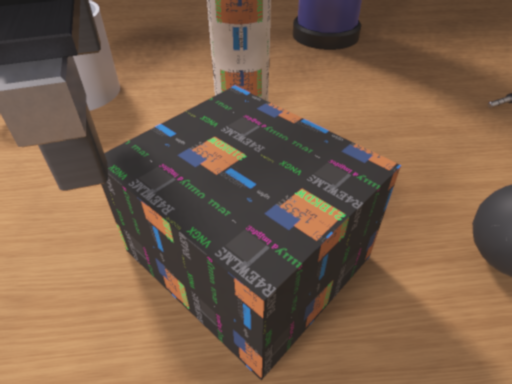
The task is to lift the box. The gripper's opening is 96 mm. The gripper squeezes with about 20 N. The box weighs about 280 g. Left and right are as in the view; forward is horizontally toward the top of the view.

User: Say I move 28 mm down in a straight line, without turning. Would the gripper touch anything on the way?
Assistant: No
